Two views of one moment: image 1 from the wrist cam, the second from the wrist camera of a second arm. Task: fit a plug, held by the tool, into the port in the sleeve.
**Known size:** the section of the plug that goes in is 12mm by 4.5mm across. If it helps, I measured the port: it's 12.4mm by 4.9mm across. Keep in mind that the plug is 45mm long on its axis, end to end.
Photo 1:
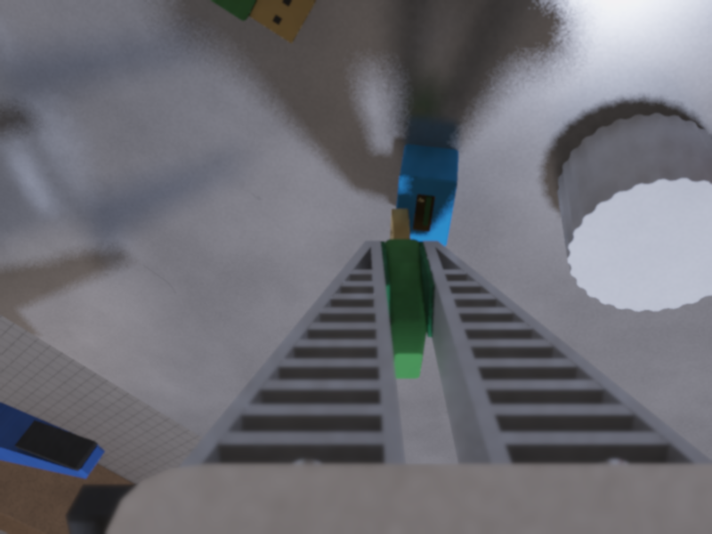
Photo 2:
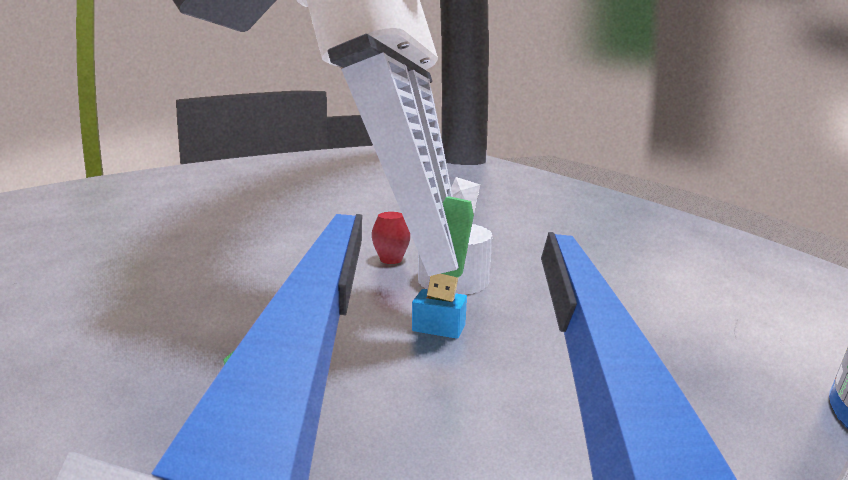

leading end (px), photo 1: [398, 224]
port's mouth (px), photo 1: [423, 213]
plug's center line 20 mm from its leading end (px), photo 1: [402, 280]
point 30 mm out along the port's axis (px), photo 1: [415, 289]
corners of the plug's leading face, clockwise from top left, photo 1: [391, 208], [408, 208], [405, 239], [389, 239]
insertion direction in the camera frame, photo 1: [0.14, -0.67, 0.73]
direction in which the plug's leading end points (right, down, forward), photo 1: [0.00, -0.76, 0.66]
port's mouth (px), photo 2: [440, 298]
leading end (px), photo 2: [440, 297]
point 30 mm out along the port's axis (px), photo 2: [442, 236]
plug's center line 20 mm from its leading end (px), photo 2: [448, 254]
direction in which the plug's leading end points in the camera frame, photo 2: [-0.16, 0.96, 0.22]
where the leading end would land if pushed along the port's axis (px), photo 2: [440, 304]
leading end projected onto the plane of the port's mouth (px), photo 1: [399, 216]

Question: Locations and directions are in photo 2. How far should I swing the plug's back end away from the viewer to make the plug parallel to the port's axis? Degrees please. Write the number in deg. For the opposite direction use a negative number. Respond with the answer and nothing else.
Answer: -7

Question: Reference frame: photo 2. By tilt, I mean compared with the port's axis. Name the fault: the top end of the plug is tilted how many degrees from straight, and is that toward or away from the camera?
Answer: 7 degrees away from the camera

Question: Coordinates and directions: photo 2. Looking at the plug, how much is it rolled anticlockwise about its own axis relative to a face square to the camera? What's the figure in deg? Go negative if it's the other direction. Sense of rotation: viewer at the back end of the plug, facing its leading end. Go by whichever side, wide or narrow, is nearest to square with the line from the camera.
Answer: -10

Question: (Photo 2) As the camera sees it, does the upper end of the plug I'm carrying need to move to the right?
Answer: No

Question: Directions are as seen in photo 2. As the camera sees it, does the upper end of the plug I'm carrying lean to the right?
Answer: Yes

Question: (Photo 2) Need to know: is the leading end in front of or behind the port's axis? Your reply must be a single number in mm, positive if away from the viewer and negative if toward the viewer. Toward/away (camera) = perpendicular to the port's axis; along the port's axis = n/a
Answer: -6.6

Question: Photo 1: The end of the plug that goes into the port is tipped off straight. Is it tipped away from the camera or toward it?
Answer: toward

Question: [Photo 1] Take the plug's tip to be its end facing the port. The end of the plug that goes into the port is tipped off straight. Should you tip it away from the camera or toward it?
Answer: away
